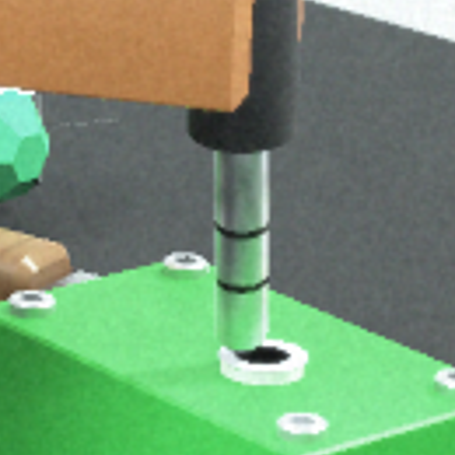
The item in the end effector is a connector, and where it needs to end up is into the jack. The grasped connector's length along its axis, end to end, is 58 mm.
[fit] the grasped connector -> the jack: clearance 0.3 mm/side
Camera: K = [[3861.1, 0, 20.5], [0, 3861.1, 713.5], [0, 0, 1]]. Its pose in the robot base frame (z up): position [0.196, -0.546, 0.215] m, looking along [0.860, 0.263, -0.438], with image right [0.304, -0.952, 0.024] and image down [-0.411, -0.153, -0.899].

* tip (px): [241, 343]
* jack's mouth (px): [262, 355]
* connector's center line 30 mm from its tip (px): [242, 127]
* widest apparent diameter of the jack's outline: 56 px
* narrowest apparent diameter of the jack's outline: 20 px
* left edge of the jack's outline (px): [234, 354]
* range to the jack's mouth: 48.8 cm
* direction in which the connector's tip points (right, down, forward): [0.03, 0.81, 0.58]
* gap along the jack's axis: 1.7 mm
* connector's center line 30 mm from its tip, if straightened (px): [253, 112]
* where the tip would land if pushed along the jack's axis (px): [240, 356]
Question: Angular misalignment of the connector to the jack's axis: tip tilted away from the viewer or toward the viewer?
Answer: away
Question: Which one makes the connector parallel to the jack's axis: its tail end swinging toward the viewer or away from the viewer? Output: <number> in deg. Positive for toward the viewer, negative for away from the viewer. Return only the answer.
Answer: -10
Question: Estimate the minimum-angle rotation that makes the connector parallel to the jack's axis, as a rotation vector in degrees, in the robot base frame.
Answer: [0, 10, 0]
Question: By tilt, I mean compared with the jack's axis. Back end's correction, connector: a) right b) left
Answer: a
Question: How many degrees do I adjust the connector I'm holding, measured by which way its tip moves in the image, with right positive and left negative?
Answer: -2°
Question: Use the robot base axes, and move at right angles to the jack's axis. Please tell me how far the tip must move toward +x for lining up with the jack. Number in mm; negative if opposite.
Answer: 1.5
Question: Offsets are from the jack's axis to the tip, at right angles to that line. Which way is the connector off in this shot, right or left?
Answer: It's off to the left.
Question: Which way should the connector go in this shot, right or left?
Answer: It should go right.
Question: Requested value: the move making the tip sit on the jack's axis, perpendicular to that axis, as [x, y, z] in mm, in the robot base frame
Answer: [1.5, -2.5, 0.0]
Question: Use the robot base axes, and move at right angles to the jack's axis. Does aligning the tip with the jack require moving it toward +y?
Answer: no
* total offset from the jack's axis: 2.9 mm
